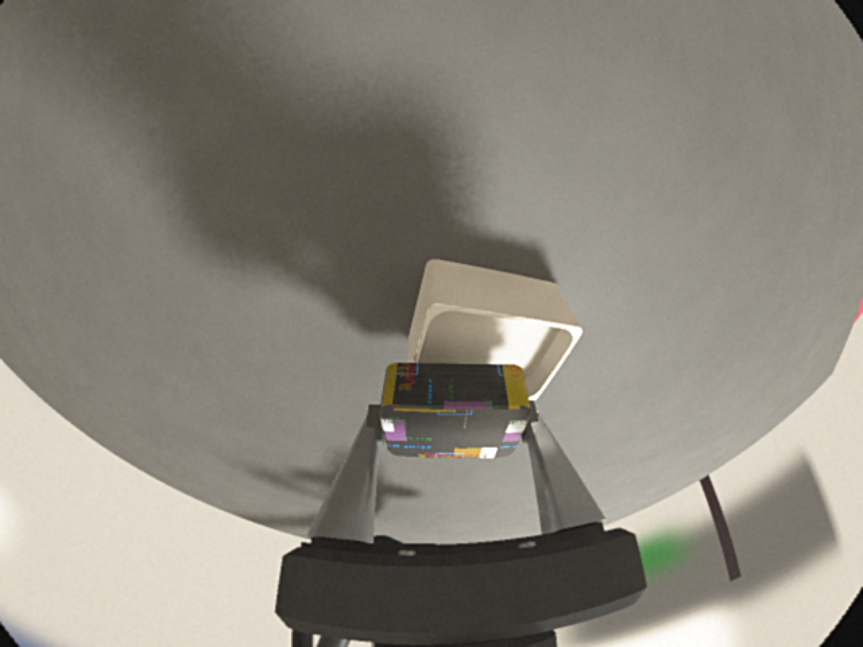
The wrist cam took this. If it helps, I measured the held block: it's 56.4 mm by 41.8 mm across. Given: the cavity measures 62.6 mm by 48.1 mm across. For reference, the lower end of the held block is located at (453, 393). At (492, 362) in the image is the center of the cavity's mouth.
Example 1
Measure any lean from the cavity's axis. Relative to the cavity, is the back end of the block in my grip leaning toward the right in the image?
No

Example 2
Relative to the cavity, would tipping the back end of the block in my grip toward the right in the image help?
Yes

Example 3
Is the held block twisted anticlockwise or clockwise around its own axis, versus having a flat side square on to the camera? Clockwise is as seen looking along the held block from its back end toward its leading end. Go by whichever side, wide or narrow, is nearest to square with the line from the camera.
clockwise

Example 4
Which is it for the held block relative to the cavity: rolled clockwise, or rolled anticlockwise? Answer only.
anticlockwise

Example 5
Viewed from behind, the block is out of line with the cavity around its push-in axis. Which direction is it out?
Counterclockwise

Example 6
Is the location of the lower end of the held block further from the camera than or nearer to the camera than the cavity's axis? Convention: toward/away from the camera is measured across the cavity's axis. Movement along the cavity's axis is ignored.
further

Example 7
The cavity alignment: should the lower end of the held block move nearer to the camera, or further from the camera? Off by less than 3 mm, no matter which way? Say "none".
nearer

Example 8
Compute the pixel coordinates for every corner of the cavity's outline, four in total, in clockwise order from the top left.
(433, 307), (580, 331), (532, 400), (409, 388)

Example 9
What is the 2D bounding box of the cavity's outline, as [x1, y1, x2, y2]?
[409, 307, 580, 400]

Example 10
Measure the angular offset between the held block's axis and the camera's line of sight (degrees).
53°

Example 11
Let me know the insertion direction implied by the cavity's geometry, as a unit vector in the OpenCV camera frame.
[0.00, -0.63, 0.77]

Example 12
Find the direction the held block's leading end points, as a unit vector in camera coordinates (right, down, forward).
[0.05, -0.63, 0.77]

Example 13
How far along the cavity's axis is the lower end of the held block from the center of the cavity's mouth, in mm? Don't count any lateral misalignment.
5 mm

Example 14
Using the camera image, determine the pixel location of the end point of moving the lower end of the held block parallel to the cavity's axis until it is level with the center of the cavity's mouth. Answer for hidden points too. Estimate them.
(452, 385)
